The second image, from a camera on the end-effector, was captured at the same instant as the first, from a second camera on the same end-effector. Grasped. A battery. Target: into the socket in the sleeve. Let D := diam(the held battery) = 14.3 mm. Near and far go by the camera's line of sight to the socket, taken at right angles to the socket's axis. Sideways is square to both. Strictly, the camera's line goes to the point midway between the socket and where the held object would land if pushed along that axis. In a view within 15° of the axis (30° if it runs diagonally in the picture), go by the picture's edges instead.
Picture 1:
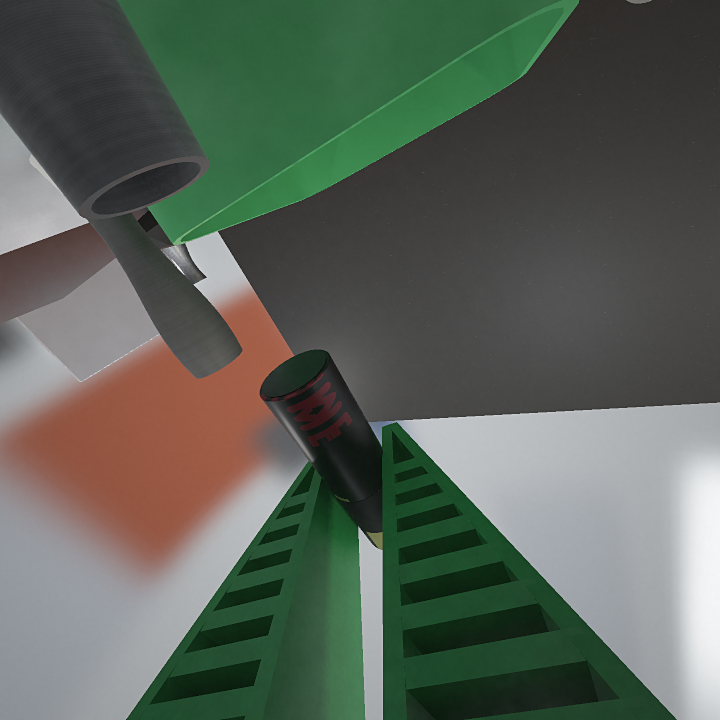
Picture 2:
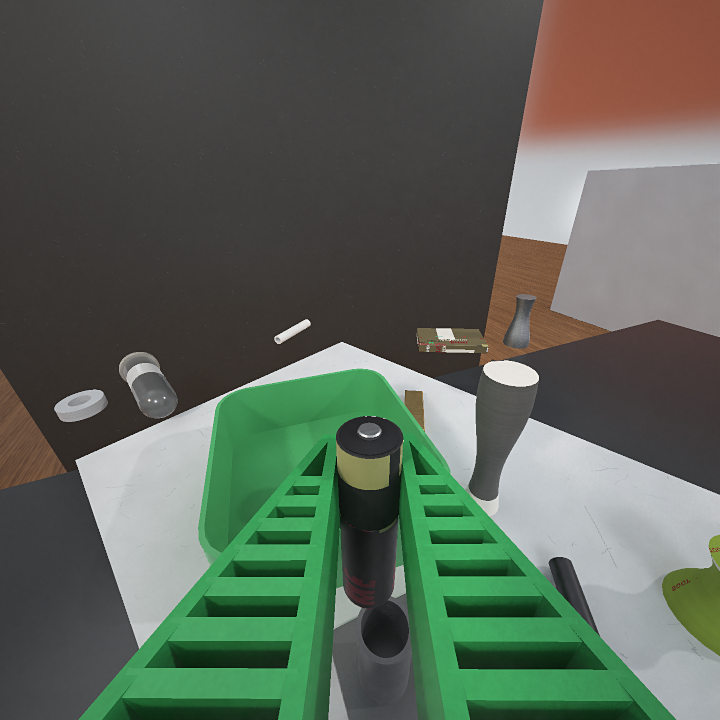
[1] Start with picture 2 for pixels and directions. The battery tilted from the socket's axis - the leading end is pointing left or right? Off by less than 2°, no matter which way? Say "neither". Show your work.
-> Leading end at (368, 580)
50 mm back along its center line: (369, 433)
If it were straight, that would be at (365, 444)
The difference has a component of 3.1 px right
At about 4.83 px/mm, that's 3.1 / 4.83 = 0.6 mm
Its tail end leans asin(0.6 / 50) = 1° that way, so its leading end points left
Final answer: neither
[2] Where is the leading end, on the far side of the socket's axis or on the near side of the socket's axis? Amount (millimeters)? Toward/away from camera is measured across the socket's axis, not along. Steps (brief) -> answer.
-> Picture 2: leading end at (368, 580), socket at (384, 627)
Picture 1: leading end at (293, 371), socket at (149, 189)
Let g be the gap along the axis, d the offset away from picture 2's camera, and s the offset to the right in picture 2
s ≈ -5.0 mm
In picture 2 it looks 9.5 mm out along the axis: 0.37 g + 0.93 d + 0.04 s = 9.5
In picture 1 it looks 32.1 mm out along the axis: 0.97 g + 0.2 d + 0.1 s = 32.1
Solving: g = 34.3 mm, d = -3.2 mm
Final answer: 3.2 mm to the near side
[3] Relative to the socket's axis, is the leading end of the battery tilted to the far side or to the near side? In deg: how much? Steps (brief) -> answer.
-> Leading end at (368, 580)
50 mm back along its center line: (369, 433)
If it were straight, that would be at (365, 444)
The difference has a component of 11.4 px to the far side
At about 3.36 px/mm, that's 11.4 / 3.36 = 3.4 mm
Its tail end leans asin(3.4 / 50) = 4° that way, so its leading end points to the near side
Final answer: 4° to the near side
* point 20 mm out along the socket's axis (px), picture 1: (230, 309)
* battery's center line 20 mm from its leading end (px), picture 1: (341, 444)
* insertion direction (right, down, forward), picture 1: [-0.42, -0.81, -0.42]
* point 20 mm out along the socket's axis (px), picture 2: (385, 595)
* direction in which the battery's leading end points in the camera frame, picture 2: [0.01, 0.91, 0.42]
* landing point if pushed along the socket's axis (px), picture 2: (369, 637)
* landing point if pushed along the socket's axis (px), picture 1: (166, 171)
